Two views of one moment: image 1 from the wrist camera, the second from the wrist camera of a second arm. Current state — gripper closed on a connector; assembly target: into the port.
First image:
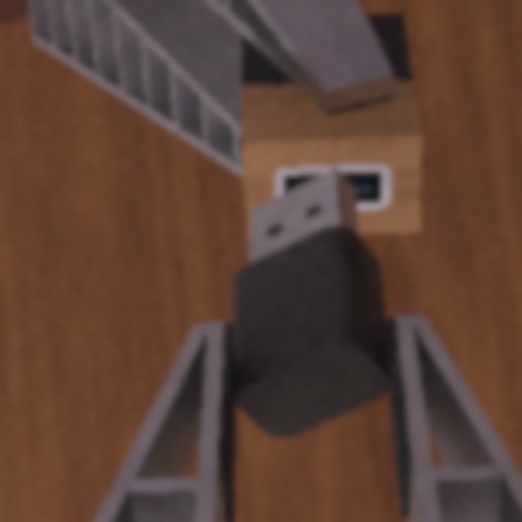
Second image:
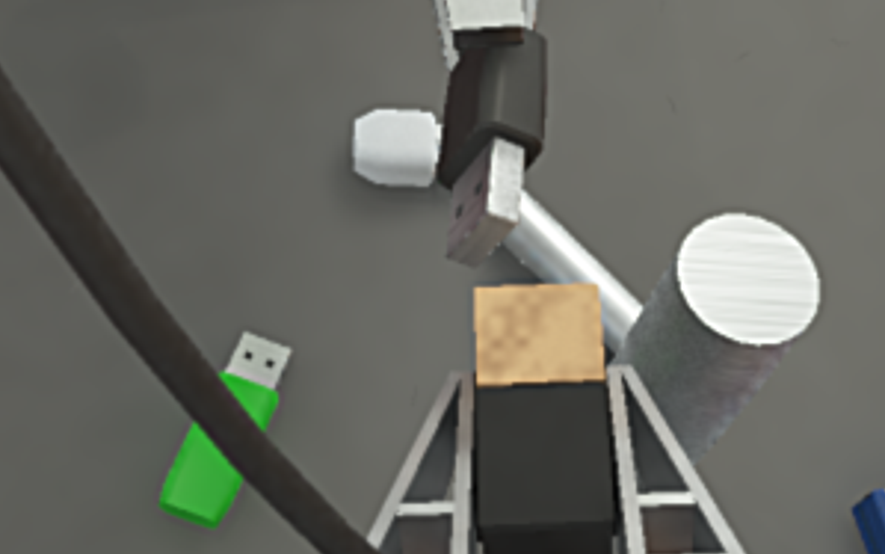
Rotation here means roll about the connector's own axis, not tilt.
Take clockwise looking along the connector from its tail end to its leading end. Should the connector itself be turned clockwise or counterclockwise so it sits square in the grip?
Clockwise
